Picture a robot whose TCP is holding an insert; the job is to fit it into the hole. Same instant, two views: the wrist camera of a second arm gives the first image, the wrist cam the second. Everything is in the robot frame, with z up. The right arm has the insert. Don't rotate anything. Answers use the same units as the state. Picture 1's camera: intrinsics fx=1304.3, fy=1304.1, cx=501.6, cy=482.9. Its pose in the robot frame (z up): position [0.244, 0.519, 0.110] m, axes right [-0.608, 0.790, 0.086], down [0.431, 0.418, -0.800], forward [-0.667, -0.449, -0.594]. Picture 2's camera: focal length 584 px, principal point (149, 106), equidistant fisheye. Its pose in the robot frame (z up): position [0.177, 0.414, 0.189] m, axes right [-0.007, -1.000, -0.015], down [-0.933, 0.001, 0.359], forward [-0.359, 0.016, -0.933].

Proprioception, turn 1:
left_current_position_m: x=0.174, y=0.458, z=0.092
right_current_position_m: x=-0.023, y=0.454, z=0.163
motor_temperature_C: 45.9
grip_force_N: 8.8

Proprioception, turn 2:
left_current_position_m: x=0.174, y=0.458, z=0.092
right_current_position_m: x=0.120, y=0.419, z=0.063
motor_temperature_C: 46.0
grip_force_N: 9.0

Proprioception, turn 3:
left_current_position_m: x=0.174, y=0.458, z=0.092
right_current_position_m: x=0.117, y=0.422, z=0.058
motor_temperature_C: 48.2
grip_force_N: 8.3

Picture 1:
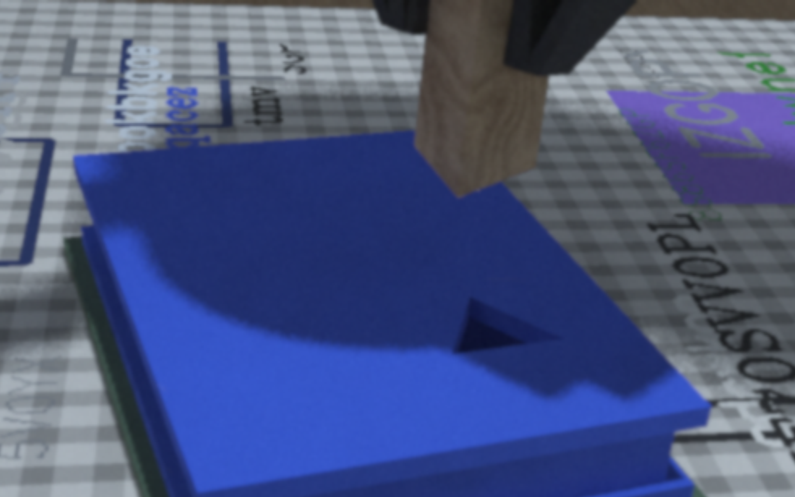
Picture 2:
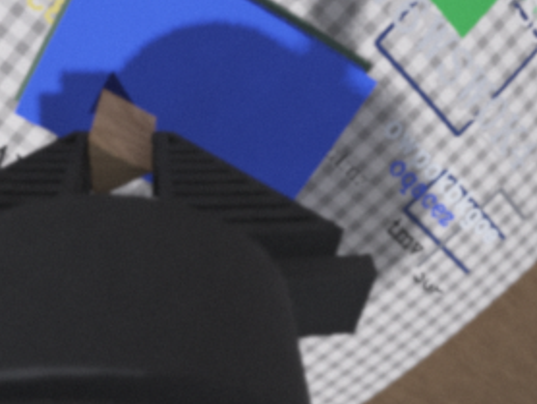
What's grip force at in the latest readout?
8.3 N

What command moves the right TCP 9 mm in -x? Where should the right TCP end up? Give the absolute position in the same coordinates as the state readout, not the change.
x=0.108, y=0.422, z=0.058
